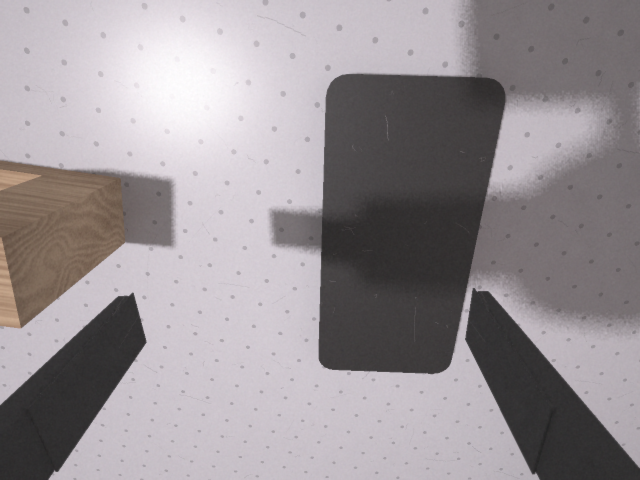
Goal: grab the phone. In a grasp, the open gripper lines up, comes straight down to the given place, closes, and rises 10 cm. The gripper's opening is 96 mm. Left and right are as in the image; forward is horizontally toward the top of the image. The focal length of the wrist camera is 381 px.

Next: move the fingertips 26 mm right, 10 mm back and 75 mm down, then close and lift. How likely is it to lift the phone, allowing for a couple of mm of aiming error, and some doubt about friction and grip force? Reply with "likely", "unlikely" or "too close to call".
too close to call

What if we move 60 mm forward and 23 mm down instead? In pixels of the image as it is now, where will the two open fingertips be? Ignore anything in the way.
(137, 99) and (475, 88)

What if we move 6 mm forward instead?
(137, 300) and (472, 295)

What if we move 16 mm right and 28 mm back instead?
(206, 391) and (506, 390)

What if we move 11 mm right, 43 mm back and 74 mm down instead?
(242, 302) and (429, 300)

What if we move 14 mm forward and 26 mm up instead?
(75, 335) and (519, 331)

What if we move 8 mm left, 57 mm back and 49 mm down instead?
(195, 356) and (398, 354)

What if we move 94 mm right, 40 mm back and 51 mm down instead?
(413, 328) and (631, 326)
